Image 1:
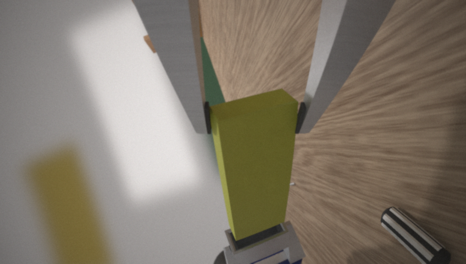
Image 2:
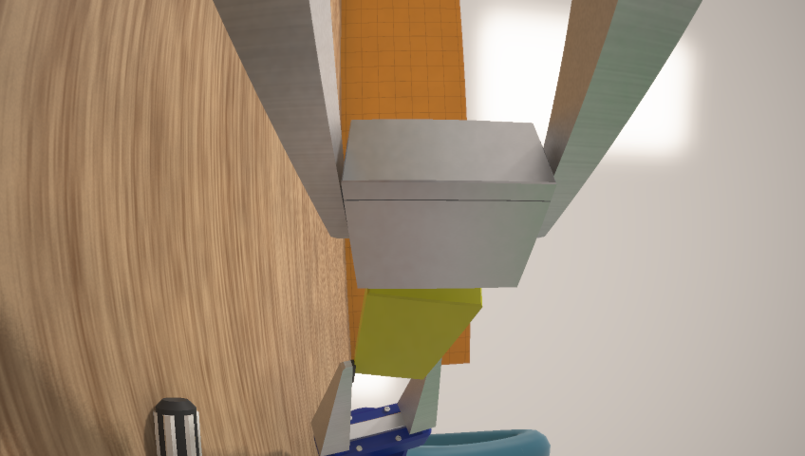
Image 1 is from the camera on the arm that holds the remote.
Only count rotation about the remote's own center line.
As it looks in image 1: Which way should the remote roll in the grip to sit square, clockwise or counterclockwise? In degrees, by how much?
clockwise, 20 degrees

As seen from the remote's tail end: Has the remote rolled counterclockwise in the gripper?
yes

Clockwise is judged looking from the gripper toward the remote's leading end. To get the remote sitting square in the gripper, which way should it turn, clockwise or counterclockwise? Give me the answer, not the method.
clockwise

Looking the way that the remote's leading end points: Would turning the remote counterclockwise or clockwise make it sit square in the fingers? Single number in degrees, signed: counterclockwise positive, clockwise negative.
-20
